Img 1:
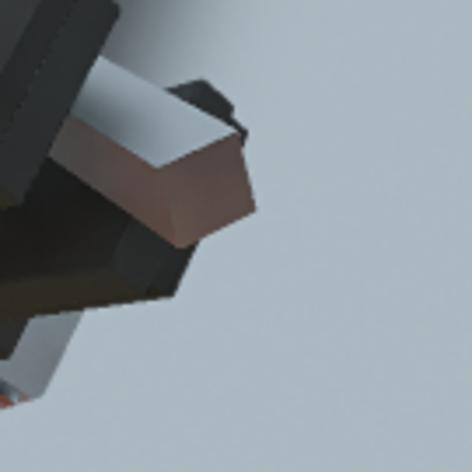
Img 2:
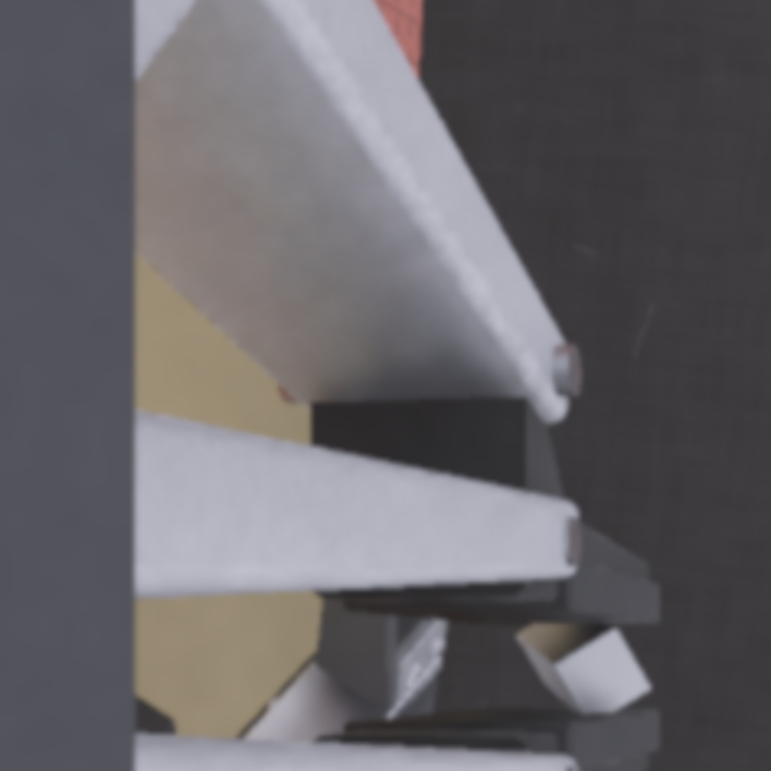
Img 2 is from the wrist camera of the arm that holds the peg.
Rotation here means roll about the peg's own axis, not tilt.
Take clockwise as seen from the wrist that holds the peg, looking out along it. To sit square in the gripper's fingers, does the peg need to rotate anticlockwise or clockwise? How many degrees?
32 deg clockwise

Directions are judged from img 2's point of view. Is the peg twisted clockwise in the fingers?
No

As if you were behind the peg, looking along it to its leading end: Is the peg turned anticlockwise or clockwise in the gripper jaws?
Anticlockwise

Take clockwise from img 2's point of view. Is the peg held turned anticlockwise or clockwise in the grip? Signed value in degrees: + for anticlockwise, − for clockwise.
32

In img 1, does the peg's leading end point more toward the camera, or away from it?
Toward
